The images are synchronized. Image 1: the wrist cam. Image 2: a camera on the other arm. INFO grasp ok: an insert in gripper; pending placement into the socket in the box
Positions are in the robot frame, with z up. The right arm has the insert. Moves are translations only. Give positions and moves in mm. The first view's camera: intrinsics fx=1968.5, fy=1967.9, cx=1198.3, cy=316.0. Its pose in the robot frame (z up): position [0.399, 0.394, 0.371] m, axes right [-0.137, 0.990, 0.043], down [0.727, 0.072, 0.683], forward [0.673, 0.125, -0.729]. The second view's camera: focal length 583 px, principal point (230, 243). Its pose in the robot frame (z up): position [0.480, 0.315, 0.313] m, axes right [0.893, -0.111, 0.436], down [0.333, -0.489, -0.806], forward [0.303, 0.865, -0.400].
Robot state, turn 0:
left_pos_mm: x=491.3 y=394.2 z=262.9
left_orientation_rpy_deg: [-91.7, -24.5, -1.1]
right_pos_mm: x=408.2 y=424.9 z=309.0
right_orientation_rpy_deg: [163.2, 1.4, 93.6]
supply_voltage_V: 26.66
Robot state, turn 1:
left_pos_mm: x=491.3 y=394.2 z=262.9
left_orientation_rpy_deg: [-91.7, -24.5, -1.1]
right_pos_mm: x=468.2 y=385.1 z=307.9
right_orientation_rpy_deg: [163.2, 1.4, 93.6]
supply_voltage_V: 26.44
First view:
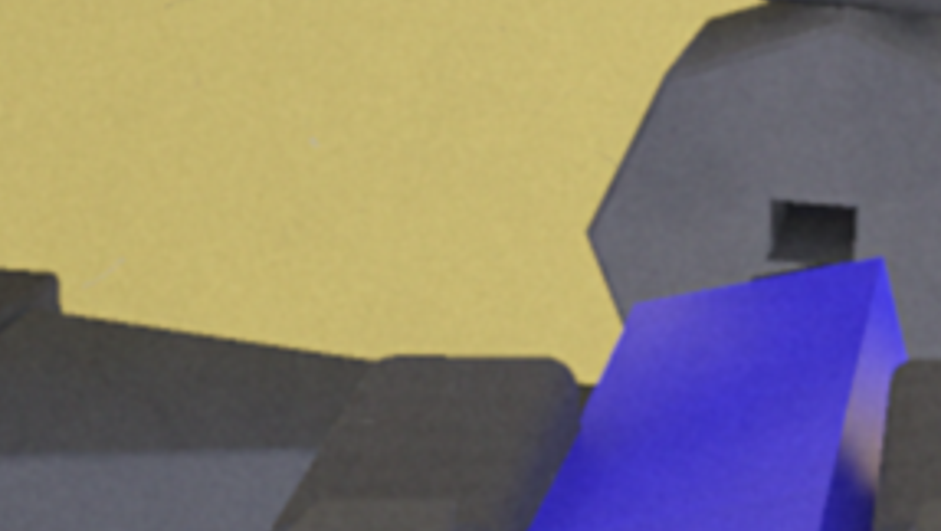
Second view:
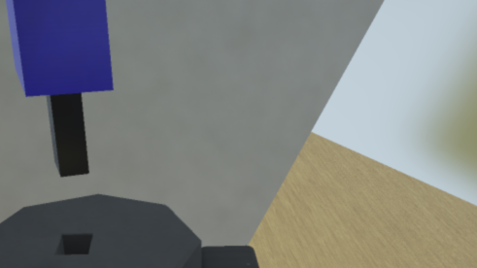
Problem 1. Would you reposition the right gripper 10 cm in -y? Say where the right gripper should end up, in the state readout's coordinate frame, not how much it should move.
x=468.2 y=285.1 z=307.9
